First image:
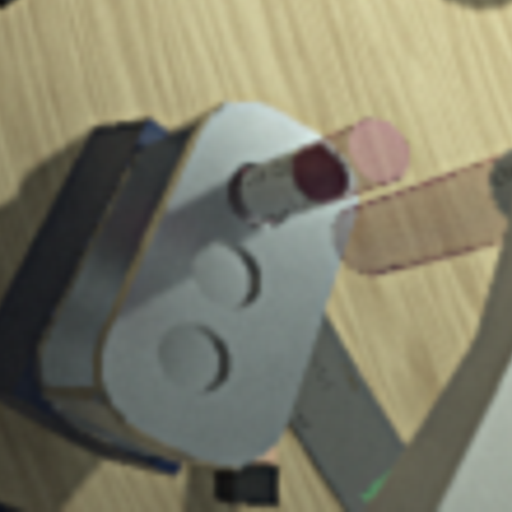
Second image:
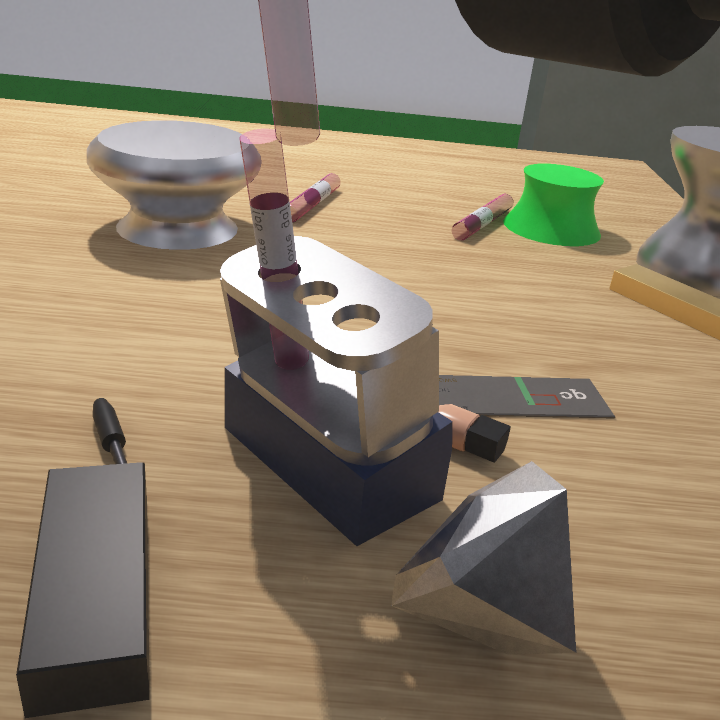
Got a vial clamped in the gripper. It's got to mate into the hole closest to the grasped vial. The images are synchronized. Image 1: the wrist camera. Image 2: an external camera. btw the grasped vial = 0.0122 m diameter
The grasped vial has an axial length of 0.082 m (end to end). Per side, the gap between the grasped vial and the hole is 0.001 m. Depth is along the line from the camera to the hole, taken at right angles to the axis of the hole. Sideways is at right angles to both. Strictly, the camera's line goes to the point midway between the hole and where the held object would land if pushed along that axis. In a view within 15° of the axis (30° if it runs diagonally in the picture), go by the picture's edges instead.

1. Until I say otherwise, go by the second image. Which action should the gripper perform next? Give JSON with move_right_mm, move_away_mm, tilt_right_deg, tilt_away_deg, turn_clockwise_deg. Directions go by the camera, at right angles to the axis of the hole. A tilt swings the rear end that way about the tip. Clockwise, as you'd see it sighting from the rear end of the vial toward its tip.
{"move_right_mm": -0.1, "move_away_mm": 0.1, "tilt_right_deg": 0, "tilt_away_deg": 0, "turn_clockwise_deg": 0}
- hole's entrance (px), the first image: (227, 274)
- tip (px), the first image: (363, 241)
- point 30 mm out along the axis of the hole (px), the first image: (302, 257)
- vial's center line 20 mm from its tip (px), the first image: (435, 220)
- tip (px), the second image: (298, 138)
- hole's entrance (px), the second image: (315, 292)
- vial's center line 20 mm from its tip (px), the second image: (290, 62)
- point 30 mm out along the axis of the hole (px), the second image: (305, 204)
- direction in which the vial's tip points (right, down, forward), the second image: [0.06, 0.79, 0.60]
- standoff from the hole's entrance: 49.8 mm
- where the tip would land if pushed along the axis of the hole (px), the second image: (315, 292)
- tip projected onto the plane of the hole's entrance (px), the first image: (227, 275)
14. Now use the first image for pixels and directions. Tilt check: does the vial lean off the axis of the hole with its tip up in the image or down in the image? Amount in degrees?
0 deg
